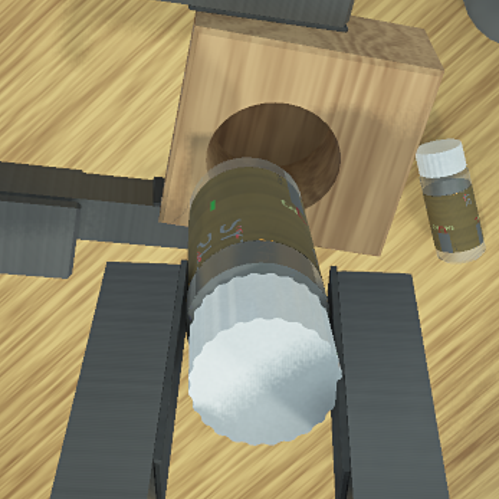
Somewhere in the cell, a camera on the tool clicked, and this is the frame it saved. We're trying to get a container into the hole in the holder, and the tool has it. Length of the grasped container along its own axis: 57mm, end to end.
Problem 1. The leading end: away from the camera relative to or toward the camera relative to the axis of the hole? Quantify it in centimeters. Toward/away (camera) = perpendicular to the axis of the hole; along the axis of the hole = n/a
0.15 cm away

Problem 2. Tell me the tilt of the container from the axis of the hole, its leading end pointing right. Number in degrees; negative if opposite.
-3

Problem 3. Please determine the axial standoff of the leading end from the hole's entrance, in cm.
1.45

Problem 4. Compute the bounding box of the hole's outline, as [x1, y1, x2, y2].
[206, 102, 340, 216]

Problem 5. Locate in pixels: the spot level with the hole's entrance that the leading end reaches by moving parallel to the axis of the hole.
(245, 167)

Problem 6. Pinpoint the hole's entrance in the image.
(273, 161)

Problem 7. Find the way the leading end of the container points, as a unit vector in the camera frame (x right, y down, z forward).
[-0.06, -0.32, 0.95]

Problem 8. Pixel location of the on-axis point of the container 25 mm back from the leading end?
(252, 267)

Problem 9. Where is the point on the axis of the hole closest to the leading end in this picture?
(275, 198)

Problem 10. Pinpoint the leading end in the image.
(245, 205)

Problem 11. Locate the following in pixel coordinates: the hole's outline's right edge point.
(340, 159)

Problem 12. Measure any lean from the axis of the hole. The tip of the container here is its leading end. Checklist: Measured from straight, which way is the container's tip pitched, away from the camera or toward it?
The tip is pitched 9° away from the camera.

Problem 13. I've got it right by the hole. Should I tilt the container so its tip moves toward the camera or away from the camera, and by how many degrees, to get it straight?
Tip toward the camera, 9°

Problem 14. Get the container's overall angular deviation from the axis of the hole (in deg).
9
